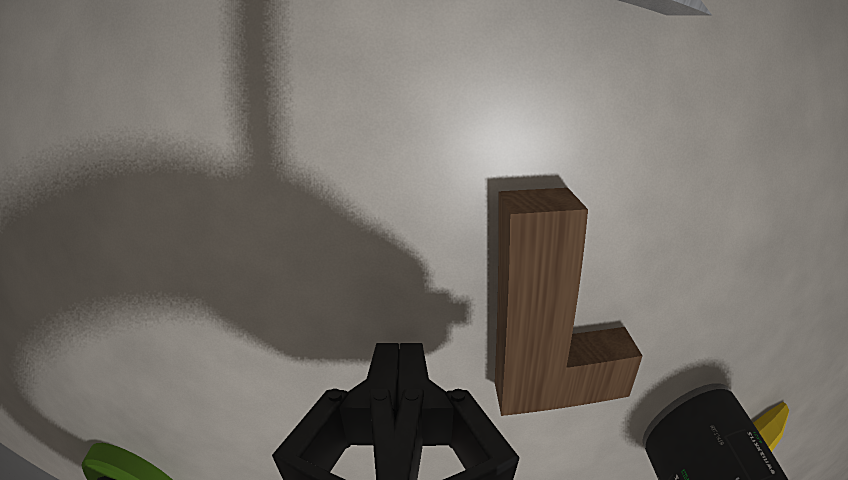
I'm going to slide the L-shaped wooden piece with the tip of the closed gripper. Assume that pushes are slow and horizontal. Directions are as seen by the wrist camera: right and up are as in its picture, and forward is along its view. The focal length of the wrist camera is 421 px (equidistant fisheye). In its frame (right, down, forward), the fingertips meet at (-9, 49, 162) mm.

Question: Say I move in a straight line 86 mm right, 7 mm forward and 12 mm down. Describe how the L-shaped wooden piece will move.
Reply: It slides, and turns counterclockwise by about 45° (seen from above).

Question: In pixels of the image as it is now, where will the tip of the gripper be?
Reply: (596, 376)

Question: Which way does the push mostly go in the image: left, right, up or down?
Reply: right

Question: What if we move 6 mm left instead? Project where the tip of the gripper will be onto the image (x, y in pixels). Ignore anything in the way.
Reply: (385, 363)
